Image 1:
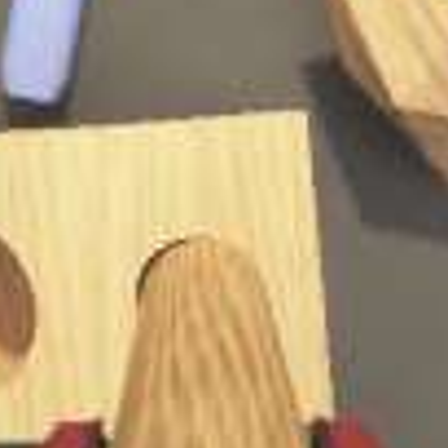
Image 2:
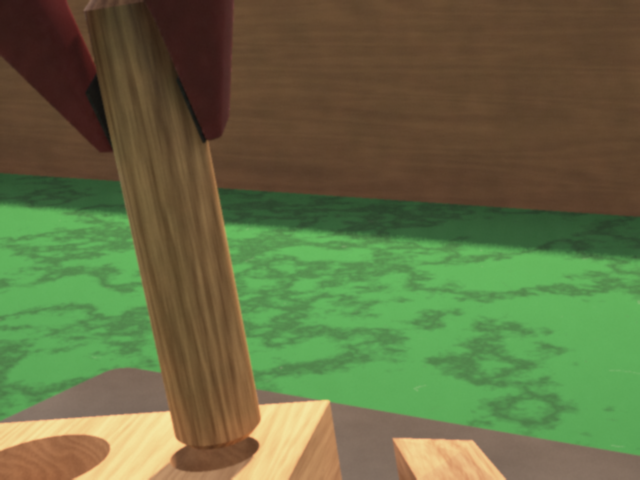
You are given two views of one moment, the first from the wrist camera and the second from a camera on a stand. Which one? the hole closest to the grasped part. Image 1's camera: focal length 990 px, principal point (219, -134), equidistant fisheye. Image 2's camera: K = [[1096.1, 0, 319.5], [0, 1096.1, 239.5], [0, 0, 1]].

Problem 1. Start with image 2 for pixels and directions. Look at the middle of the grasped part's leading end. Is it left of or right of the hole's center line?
right

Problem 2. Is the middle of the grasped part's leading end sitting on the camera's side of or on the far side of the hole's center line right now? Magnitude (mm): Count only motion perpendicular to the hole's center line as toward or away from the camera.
0.4 mm to the far side

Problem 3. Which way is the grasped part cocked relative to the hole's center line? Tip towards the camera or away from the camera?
away

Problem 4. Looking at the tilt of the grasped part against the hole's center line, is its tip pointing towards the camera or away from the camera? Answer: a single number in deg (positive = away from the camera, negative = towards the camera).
3

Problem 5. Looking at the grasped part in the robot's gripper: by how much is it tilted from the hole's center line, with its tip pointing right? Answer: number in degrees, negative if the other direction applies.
1
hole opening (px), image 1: (196, 297)
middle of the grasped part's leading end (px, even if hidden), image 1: (205, 295)
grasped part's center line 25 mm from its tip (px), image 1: (206, 337)
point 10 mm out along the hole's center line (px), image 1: (196, 308)
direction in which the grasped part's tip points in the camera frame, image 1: [-0.02, 0.17, 0.99]
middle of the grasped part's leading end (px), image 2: (219, 433)
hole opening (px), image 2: (214, 452)
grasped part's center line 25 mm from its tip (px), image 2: (199, 336)
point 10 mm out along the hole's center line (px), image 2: (207, 413)
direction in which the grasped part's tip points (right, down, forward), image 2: [0.16, 0.95, 0.25]
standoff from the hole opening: 4.5 mm
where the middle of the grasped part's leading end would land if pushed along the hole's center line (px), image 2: (222, 450)
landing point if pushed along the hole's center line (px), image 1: (205, 290)
